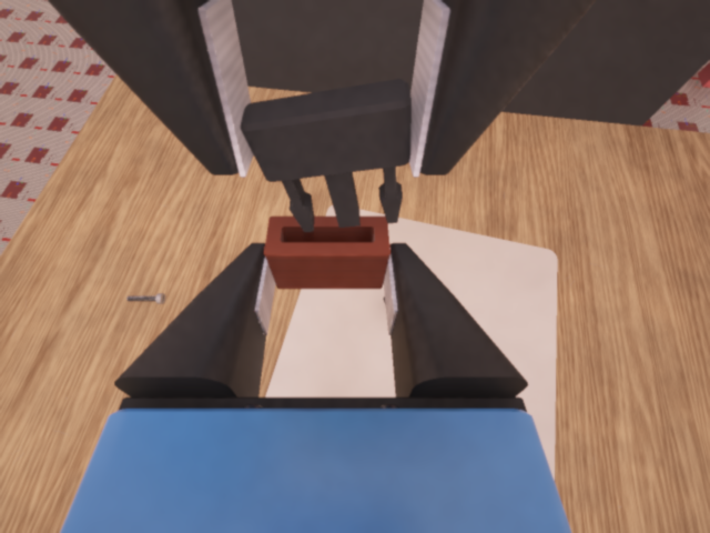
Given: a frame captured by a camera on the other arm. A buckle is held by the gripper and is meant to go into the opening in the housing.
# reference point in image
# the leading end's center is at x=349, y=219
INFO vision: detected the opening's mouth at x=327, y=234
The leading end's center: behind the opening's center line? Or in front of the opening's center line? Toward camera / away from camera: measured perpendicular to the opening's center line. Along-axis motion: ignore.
In front

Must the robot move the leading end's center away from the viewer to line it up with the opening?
Yes

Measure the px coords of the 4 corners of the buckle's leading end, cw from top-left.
x=304, y=216, x=396, y=206, x=398, y=222, x=303, y=232

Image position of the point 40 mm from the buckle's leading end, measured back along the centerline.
x=322, y=104

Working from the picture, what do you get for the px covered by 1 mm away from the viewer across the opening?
2.3

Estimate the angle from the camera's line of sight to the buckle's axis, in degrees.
38.7 deg

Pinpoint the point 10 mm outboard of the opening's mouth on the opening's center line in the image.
x=326, y=216

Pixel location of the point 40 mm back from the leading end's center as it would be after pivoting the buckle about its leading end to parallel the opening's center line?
x=353, y=101

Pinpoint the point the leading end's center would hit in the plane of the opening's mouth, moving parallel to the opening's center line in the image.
x=349, y=244
